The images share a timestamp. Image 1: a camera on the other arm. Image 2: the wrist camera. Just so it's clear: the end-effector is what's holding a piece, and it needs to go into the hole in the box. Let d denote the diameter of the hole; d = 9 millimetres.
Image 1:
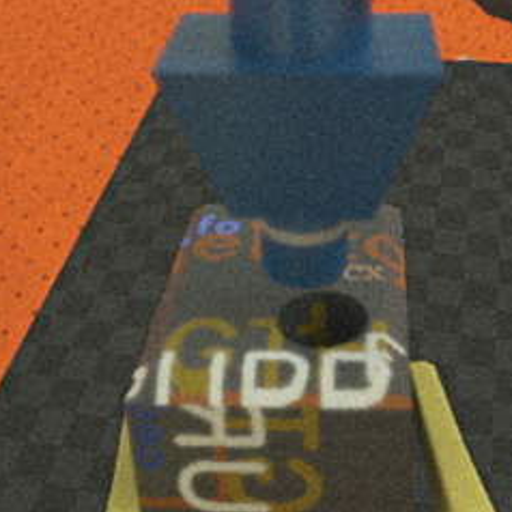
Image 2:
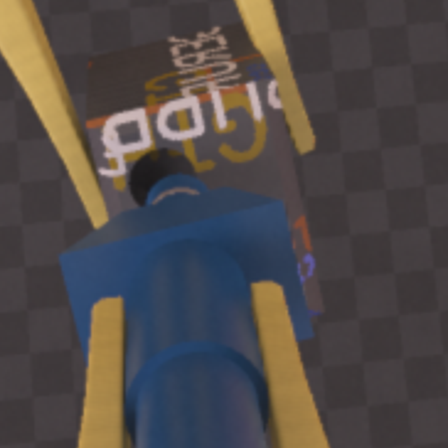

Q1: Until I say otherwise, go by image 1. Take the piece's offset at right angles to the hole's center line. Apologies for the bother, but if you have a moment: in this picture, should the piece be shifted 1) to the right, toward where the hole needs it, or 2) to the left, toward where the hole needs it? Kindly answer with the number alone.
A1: 1

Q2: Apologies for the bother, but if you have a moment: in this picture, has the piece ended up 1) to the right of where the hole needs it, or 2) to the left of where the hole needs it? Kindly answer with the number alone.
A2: 2

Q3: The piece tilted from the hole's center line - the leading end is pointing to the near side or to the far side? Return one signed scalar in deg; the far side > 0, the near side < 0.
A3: 0

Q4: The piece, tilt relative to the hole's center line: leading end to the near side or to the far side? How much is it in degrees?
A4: 0 degrees

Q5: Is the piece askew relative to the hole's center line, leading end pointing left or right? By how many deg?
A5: left, 2 degrees

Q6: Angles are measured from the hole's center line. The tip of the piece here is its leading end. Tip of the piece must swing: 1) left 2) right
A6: 2

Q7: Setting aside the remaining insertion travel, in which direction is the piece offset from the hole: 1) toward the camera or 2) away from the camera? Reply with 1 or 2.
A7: 2

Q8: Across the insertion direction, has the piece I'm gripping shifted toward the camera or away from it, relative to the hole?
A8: It has shifted away from the camera.

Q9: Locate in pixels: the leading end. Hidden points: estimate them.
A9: [305, 264]

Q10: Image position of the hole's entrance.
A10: [322, 318]

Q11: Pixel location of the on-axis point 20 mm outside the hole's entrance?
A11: [312, 132]

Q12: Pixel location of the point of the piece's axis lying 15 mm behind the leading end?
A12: [302, 124]

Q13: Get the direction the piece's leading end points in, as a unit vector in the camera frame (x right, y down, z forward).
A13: [0.02, 0.94, 0.34]

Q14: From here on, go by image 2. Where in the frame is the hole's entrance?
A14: [163, 181]

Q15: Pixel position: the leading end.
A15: [179, 205]

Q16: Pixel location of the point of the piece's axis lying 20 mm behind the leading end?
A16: [186, 281]

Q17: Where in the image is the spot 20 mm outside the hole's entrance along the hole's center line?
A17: [173, 250]

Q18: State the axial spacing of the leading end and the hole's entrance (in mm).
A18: 5.2 mm

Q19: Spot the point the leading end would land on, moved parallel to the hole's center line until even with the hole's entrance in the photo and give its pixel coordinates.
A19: [176, 189]

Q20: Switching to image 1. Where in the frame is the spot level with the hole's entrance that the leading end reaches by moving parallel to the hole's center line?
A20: [307, 309]

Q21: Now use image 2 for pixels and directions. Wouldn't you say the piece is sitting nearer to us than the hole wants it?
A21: No
